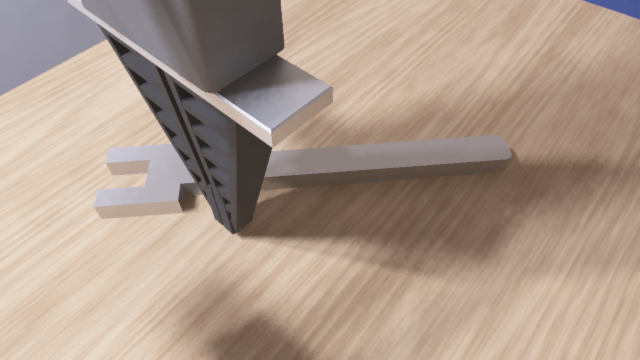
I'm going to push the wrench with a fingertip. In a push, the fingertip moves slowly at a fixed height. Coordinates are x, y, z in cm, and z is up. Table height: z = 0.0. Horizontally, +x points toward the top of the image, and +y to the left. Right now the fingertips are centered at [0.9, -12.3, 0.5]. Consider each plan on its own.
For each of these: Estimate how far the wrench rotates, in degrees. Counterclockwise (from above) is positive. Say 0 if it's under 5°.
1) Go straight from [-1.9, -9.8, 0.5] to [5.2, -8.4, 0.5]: -22
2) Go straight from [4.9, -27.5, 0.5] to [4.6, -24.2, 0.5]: 0
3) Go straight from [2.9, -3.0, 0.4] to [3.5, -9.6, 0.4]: 0
